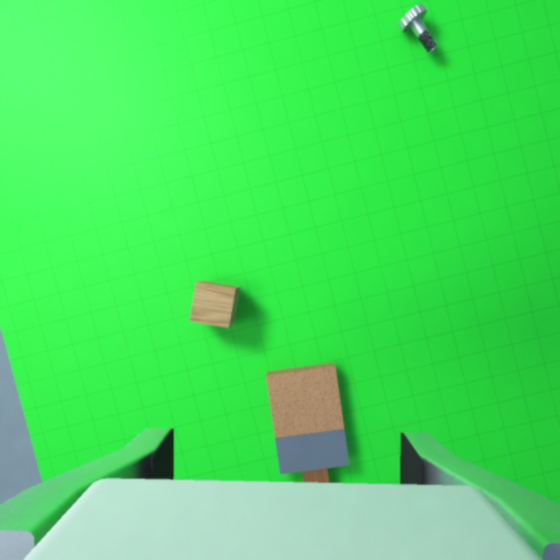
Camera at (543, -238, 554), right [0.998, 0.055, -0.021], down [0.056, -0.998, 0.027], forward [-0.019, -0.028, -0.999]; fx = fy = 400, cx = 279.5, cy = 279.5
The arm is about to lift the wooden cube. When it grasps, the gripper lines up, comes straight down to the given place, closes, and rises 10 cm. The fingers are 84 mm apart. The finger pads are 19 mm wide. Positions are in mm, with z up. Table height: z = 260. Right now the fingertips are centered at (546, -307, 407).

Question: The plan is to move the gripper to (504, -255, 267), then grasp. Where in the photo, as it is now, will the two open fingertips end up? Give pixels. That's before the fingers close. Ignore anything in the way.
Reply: (175, 289) and (291, 290)

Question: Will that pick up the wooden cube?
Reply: Yes
